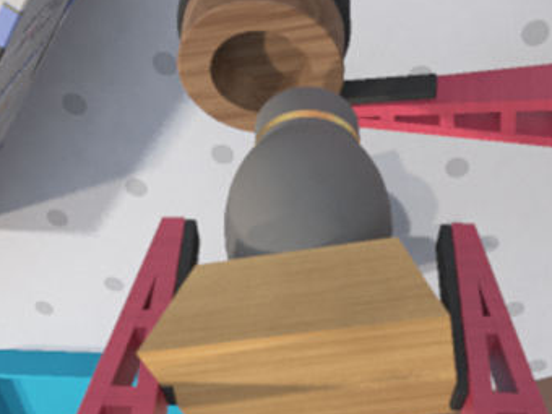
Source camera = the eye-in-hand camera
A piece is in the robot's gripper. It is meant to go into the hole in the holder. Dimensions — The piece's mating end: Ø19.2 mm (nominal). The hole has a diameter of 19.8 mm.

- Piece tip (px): [307, 126]
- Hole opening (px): [261, 74]
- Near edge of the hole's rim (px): [262, 30]
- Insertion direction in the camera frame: [0.00, -0.82, 0.57]
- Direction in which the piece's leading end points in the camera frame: [-0.02, -0.81, 0.59]
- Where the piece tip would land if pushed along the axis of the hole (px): [308, 81]
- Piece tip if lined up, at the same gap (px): [257, 118]

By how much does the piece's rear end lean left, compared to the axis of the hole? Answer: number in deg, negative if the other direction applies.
-1

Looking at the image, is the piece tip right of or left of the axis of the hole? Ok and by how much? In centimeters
0.92 cm right

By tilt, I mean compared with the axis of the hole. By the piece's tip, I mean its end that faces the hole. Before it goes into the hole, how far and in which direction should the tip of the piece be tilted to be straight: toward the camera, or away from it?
2° toward the camera

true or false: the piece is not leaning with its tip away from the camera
false

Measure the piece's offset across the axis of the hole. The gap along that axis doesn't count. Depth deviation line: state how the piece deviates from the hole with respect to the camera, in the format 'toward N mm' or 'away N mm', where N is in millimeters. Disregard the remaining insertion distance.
away 1.1 mm
